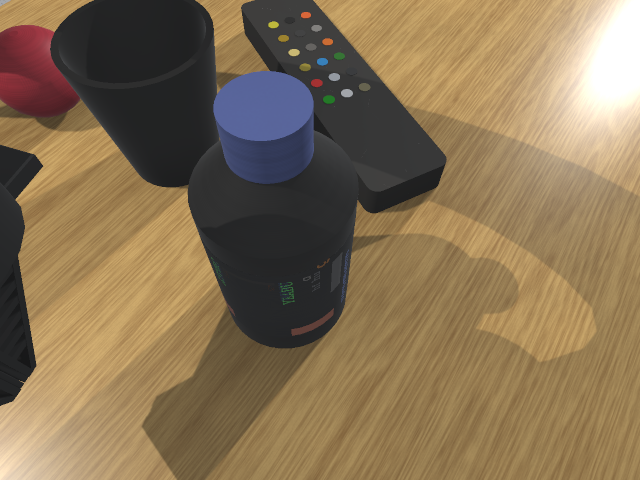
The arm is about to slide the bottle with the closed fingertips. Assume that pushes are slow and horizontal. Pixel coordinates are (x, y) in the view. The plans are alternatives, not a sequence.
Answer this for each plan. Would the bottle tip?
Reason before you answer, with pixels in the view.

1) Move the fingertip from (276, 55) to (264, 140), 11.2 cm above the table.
Center of mass: (280, 237)
The push is 11.2 cm up, and the edge of the base is 2.9 cm past the center of mass.
Tipping takes table friction over about 0.3, and most tables have more.
Answer: Yes

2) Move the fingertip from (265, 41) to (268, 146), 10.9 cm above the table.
Center of mass: (280, 237)
The push is 10.9 cm up, and the edge of the base is 2.9 cm past the center of mass.
Tipping takes table friction over about 0.3, and most tables have more.
Answer: Yes
